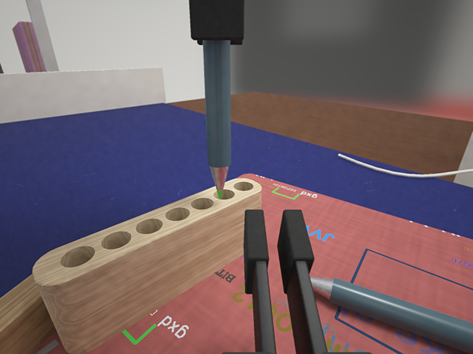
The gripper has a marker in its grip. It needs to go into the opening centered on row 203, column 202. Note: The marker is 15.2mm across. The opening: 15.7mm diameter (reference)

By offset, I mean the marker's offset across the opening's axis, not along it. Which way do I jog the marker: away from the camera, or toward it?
away
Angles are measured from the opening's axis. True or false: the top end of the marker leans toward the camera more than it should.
False
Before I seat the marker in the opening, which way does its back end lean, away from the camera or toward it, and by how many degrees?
Away from the camera, by 4.1 degrees.
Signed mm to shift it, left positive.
12.2 mm
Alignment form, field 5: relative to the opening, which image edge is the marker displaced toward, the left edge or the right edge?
Right edge
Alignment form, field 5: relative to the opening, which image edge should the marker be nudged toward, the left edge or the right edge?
Left edge
